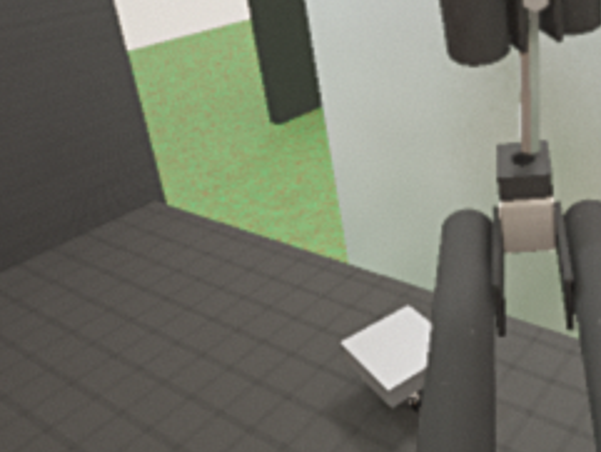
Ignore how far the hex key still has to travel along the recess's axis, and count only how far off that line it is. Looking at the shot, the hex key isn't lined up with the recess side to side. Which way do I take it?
Left

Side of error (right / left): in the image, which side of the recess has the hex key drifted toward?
Right

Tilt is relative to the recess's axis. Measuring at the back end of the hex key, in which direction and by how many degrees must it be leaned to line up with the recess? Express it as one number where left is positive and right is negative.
+2.5°

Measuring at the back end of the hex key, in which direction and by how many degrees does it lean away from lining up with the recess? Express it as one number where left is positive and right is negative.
-2.5°

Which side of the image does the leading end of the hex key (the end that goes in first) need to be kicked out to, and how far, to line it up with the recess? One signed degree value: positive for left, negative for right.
-2.5°

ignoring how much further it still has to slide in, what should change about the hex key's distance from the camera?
make it closer
